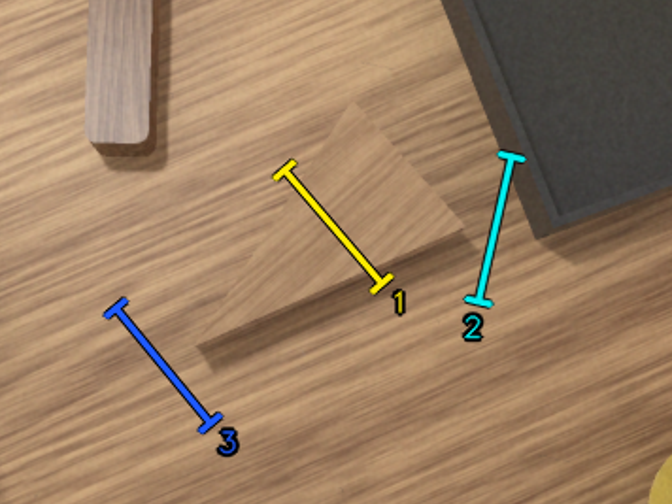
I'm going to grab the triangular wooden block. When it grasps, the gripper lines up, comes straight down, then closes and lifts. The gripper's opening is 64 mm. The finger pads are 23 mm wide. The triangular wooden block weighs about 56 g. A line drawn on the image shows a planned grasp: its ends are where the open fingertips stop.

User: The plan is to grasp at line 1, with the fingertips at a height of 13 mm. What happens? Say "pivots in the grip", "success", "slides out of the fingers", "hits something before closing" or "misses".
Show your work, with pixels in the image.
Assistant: Open fingertips: [284, 170] and [381, 283]
Way in: clear.
The fingers overlap it by 9 mm from their tips.
Width at the pads: 53 mm
Once gripped, the pads press on it about 15° from head-on.
Weight: about 56 g
Center of mass: [336, 228], 1 mm horizontally from the middle of where it's gripped
The pads can hold that.
Answer: success
